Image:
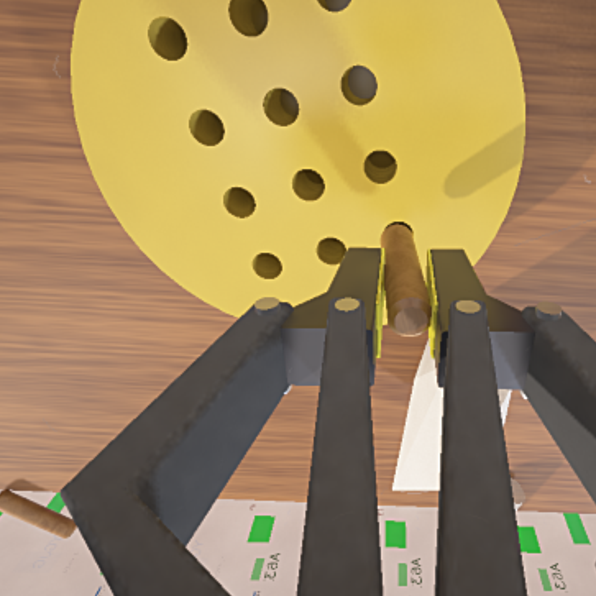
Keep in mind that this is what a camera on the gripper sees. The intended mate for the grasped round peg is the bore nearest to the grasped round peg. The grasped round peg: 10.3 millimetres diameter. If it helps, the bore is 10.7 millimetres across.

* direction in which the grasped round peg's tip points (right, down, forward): [-0.06, -0.48, 0.87]
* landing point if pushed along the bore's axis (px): [396, 225]
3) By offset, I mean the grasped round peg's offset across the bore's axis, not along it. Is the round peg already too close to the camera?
Yes
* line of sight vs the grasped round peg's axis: 23 degrees
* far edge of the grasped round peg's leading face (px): [396, 248]
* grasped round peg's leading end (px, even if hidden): [396, 238]
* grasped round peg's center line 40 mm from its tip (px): [408, 304]
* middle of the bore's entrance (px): [398, 236]
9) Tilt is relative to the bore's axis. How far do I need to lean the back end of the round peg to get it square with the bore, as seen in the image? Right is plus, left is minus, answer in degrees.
-4°
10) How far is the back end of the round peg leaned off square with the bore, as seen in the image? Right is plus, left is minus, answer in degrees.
4°
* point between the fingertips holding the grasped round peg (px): [405, 271]
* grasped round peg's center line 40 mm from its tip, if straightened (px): [396, 304]
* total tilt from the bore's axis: 4 degrees
